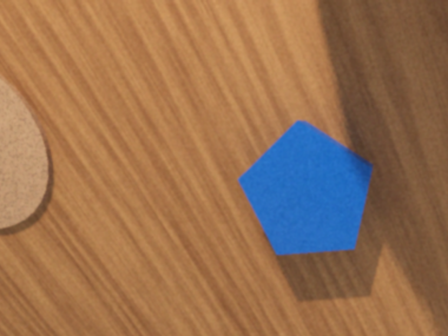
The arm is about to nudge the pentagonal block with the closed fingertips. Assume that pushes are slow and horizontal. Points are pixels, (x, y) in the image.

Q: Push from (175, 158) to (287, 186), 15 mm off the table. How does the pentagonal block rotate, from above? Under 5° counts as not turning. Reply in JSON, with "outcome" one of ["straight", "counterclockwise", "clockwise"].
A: {"outcome": "straight"}
